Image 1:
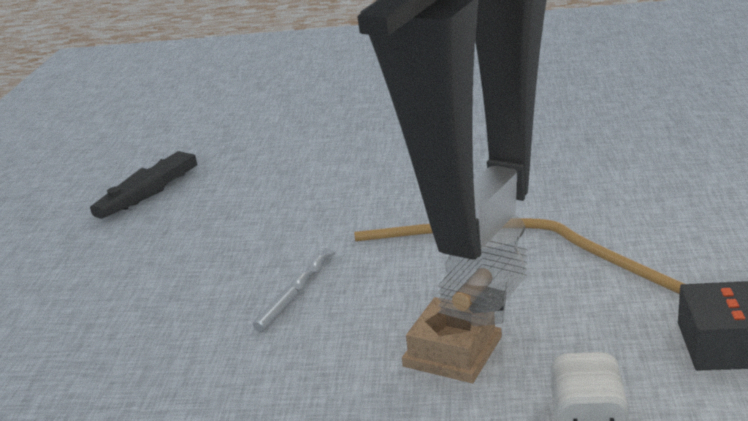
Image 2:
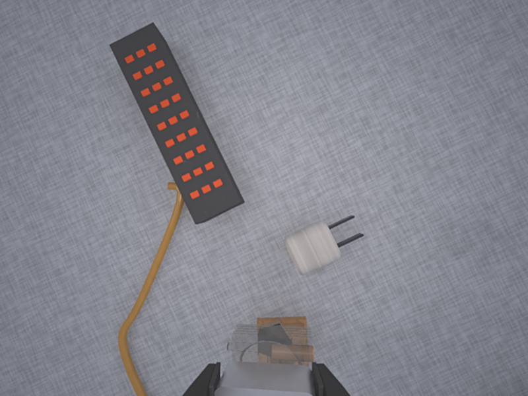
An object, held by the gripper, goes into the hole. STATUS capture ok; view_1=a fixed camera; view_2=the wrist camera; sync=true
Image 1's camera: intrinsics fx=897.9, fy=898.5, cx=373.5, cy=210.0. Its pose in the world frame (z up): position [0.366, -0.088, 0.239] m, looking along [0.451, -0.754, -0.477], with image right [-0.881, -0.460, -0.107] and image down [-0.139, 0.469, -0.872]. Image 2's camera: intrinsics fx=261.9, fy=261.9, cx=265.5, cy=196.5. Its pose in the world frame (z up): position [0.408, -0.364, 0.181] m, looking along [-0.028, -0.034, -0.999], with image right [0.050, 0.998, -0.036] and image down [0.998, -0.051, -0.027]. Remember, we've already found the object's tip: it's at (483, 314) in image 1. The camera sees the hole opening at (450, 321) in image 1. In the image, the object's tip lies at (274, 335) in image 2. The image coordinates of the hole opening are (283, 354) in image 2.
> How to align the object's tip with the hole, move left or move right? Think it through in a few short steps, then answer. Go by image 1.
Tip at (483, 314), hole at (450, 321)
Gap along the axis ≈ 3.3 mm
Pushed straight in, it lands at (484, 320)
Its miss has a component of 33.7 px right
Scale that way ≈ 2.41 px/mm
Offset = 33.7 / 2.41 = 14.0 mm
Answer: left
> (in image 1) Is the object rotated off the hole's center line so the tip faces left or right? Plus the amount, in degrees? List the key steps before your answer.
Tip at (483, 314)
50 mm back along its center line: (484, 205)
If it were straight, that would be at (477, 208)
The difference has a component of 7.6 px right
At about 2.6 px/mm, that's 7.6 / 2.6 = 2.9 mm
Its back end leans asin(2.9 / 50) = 3° that way, so its tip points left
Answer: left, 3 deg
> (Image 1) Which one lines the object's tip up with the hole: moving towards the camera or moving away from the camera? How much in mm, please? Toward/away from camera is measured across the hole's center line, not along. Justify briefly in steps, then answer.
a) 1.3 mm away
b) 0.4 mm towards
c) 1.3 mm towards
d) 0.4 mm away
Image 1: tip at (483, 314), hole at (450, 321)
Image 2: tip at (274, 335), hole at (283, 354)
Let g be the gap along the axis, d the offset away from image 1's camera, and s the offset to the right in image 1
s ≈ 14.0 mm
In image 1 it looks 1.8 mm out along the axis: 0.81 g + 0.59 d - 0.01 s = 1.8
In image 2 it looks -4.7 mm across the axis (right is positive): -0.91 d - 0.42 s = -4.7
Solving: g = 3.3 mm, d = -1.3 mm
Answer: a
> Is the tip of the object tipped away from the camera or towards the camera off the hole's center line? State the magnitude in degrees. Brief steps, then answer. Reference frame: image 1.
If it were straight, the object would be seen about 54° from end-on
It's seen about 57° from end-on
Its back end leans 57 - 54 = 3° away from the camera, so its tip points towards the camera
Answer: towards, 3 deg
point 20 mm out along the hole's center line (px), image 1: (447, 281)
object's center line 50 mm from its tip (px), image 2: (266, 391)
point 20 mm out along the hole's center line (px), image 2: (284, 375)
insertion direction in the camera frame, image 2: [0.04, 0.03, 1.00]
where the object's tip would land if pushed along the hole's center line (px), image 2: (274, 332)
